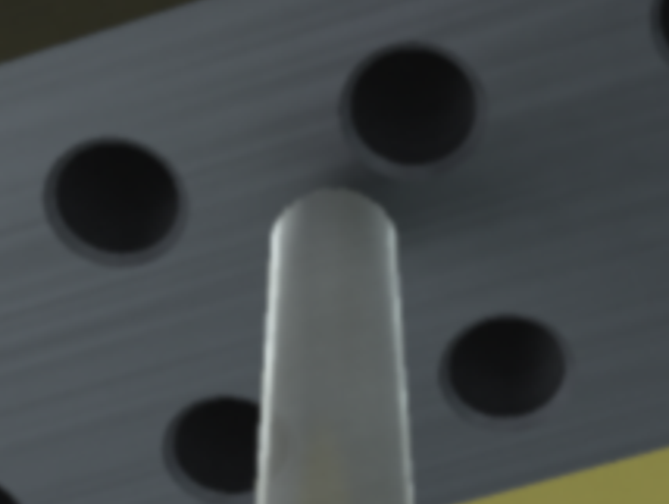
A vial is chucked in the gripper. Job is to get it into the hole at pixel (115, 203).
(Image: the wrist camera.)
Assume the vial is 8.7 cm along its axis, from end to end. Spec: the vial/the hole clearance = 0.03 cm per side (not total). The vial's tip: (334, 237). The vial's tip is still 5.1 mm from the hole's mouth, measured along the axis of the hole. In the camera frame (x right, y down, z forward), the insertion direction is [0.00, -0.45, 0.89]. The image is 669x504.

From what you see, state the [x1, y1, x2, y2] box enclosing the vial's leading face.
[278, 188, 388, 284]
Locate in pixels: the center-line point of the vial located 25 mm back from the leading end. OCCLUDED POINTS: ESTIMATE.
(335, 445)
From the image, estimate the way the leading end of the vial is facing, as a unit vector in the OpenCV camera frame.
[-0.04, -0.50, 0.86]
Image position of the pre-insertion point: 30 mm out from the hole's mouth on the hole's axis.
(36, 420)
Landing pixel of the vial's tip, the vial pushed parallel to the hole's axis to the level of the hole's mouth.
(336, 206)
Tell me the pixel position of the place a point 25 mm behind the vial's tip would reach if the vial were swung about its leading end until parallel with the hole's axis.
(315, 425)
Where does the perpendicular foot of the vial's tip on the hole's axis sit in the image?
(104, 234)
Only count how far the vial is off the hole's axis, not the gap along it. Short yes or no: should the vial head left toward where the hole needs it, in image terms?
Yes
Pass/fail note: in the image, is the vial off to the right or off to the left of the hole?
Off to the right
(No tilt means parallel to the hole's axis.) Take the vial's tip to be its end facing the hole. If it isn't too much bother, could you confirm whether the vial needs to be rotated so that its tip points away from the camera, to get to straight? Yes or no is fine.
Yes
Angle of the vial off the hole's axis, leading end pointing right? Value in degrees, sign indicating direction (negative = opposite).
-3
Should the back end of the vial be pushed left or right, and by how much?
Left, 3°
